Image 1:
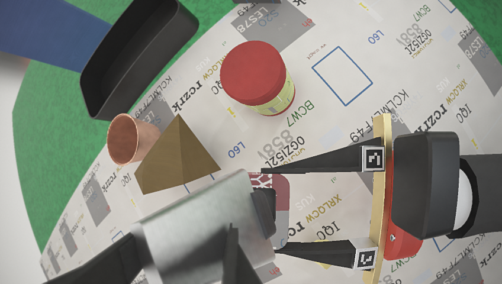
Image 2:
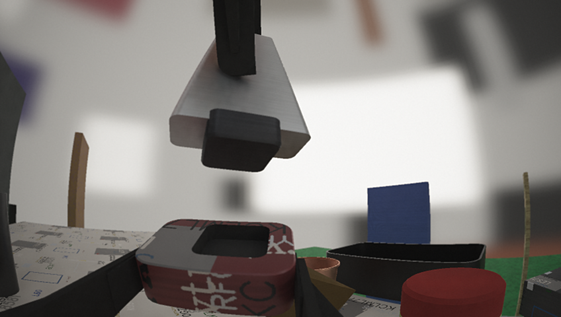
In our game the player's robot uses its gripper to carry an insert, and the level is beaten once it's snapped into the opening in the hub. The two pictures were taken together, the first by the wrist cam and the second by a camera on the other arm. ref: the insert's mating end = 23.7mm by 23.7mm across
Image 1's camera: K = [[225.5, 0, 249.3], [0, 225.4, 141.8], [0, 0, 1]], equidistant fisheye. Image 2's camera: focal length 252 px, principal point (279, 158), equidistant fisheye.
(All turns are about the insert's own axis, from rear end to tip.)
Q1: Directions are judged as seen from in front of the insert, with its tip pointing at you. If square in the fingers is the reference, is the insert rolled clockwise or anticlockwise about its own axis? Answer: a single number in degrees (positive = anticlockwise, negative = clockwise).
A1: -22
